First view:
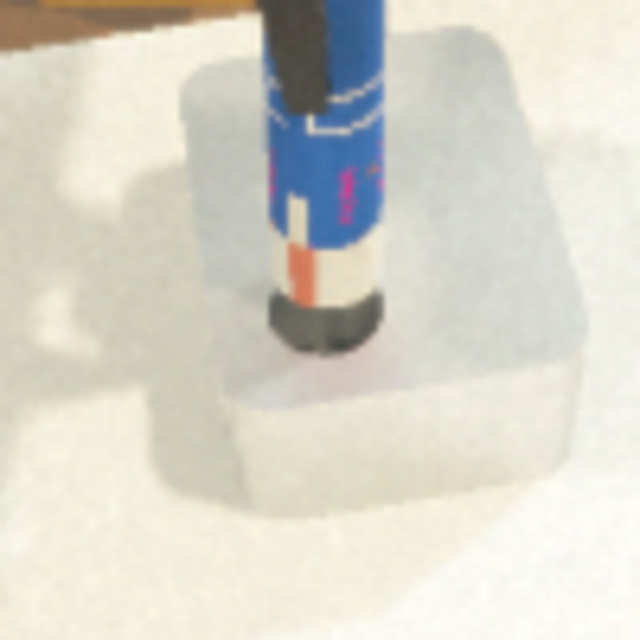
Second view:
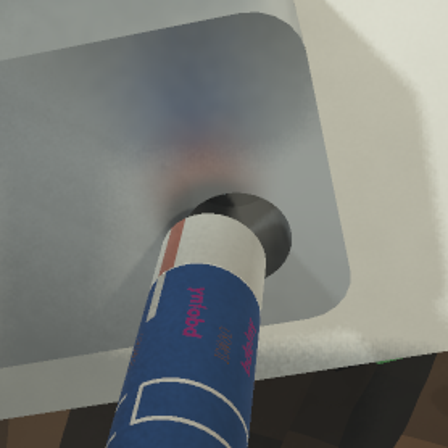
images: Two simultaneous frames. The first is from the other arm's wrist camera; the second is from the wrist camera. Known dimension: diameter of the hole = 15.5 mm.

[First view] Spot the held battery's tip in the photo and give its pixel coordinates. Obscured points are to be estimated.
(326, 270)

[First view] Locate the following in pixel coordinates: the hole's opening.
(326, 308)

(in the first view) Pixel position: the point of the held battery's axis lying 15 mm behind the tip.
(325, 187)

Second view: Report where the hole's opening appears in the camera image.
(236, 239)

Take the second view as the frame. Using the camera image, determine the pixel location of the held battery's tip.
(213, 257)

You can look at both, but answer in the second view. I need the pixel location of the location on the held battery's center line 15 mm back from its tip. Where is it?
(199, 333)

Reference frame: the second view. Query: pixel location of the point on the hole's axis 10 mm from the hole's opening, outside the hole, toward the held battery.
(239, 288)

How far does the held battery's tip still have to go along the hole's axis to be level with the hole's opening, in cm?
0.39 cm

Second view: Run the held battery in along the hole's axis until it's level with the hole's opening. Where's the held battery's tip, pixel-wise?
(213, 239)

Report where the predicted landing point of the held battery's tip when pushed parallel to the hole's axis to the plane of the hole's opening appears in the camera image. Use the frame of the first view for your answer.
(328, 288)

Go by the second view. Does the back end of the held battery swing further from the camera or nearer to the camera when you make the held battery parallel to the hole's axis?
Further

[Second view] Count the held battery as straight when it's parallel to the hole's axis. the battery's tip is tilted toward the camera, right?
no

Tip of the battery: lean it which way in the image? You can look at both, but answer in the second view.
Left

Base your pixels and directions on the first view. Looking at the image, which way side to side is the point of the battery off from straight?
Left

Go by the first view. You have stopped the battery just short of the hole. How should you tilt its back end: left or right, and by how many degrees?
Left, 3°

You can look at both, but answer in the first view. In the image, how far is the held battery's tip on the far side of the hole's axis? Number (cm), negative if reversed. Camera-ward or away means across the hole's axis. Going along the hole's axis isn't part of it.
+0.32

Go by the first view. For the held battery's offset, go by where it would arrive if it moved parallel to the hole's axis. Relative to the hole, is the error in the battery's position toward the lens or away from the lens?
Away from the lens
